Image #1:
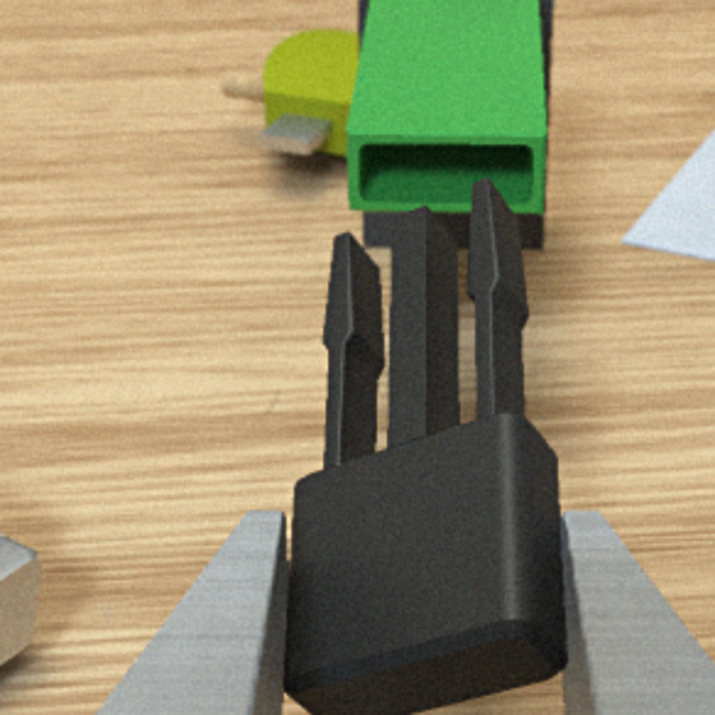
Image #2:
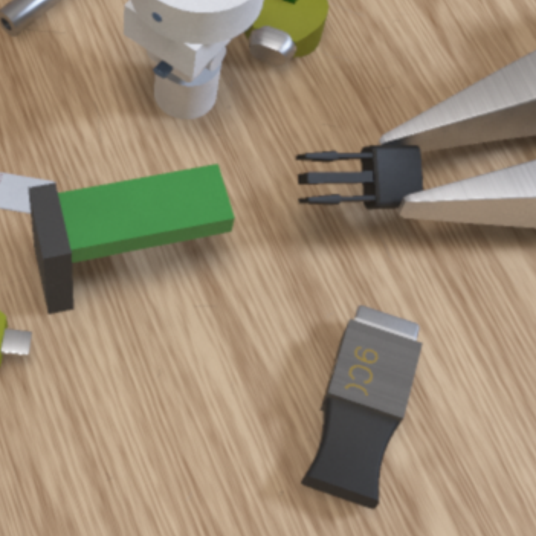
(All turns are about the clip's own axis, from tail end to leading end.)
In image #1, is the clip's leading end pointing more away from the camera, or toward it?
Away
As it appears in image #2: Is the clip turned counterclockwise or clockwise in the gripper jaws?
Clockwise
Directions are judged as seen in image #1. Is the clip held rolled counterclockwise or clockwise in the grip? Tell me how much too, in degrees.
Counterclockwise, 28.2°
